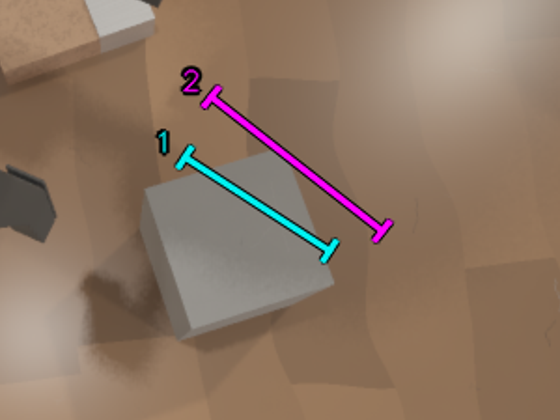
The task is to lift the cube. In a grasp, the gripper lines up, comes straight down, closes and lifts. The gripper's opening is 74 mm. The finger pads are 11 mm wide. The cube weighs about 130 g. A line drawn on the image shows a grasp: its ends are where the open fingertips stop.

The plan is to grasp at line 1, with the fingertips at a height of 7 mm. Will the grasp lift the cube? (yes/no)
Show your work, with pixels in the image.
Open fingertips: (185, 157) and (329, 250)
Way in: clear.
The fingers overlap it by 45 mm from their tips.
They meet a corner or a slope.
That's too steep for friction to hold.
Answer: no
